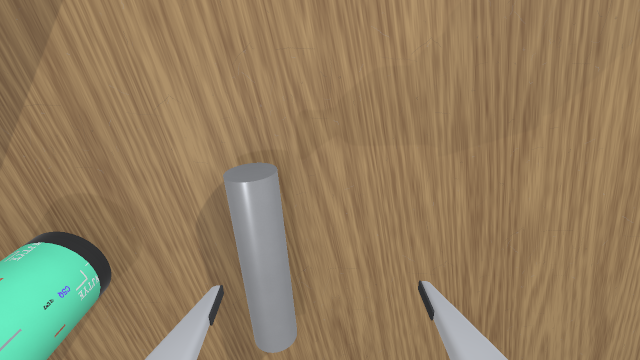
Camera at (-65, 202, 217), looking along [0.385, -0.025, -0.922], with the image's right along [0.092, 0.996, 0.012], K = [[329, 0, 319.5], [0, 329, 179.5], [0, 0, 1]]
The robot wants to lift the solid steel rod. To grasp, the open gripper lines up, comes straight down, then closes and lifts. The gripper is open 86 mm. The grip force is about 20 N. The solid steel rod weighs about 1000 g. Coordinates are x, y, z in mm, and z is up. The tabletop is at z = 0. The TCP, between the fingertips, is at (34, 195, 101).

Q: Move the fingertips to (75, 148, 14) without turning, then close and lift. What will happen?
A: It's held firmly, and lifts cleanly.

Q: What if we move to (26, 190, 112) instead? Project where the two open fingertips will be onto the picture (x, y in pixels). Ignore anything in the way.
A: (201, 293) and (415, 288)

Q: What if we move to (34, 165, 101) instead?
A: (157, 294) and (351, 290)

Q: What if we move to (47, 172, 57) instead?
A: (210, 257) and (357, 254)

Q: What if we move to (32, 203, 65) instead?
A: (255, 237) and (414, 234)
